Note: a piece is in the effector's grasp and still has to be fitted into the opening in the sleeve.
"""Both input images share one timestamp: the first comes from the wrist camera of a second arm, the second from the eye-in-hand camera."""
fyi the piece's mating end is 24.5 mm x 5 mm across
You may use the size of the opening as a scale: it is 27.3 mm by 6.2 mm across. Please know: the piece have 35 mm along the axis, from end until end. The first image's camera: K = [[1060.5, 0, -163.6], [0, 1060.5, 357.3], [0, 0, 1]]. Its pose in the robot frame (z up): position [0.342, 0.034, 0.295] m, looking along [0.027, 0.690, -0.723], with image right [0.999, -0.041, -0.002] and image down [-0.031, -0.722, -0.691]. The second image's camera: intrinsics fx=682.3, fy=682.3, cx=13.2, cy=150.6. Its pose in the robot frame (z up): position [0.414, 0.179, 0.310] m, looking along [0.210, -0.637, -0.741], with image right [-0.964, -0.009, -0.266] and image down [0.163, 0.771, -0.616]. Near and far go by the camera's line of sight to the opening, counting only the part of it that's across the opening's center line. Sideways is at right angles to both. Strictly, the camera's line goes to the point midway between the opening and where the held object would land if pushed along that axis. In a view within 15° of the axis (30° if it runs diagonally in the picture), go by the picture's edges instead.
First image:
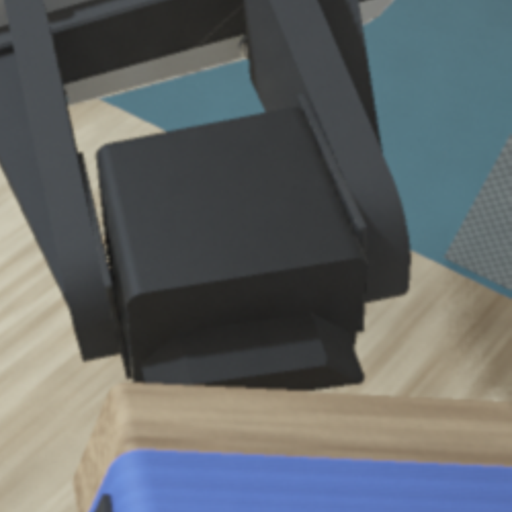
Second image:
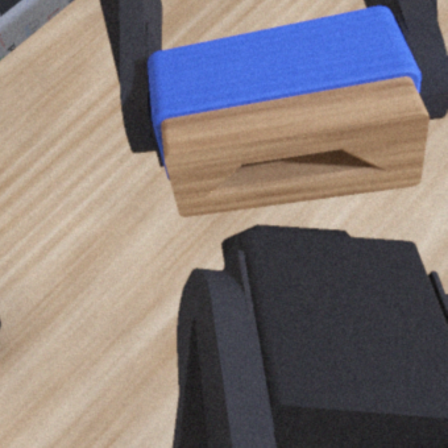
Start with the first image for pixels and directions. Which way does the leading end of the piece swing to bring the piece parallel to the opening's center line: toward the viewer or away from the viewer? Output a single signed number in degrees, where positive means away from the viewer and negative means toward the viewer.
-1
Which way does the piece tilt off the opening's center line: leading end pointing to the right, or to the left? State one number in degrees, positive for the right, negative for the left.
-1
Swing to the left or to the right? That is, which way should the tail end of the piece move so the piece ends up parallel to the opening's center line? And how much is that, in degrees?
left, 1 degree
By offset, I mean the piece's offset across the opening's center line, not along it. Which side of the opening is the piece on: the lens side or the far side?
the far side
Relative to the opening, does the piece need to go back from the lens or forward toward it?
Forward toward the lens, 3.8 mm.
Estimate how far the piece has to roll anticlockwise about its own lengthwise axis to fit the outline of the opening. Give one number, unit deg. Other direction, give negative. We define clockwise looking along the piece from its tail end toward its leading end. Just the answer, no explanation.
19
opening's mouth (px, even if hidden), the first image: (282, 446)
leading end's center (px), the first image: (258, 386)
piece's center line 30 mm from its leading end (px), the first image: (206, 210)
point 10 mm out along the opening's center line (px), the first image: (259, 374)
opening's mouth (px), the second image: (292, 170)
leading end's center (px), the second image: (296, 235)
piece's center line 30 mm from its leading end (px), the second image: (339, 409)
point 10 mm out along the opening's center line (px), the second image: (304, 216)
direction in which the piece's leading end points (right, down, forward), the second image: [0.08, -0.73, 0.68]
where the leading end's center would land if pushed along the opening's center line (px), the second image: (284, 184)
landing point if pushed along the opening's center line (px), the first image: (283, 465)
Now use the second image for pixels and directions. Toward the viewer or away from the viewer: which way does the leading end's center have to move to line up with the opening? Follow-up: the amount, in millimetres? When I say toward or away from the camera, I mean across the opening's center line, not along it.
toward, 3.3 mm
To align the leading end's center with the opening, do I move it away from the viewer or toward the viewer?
toward
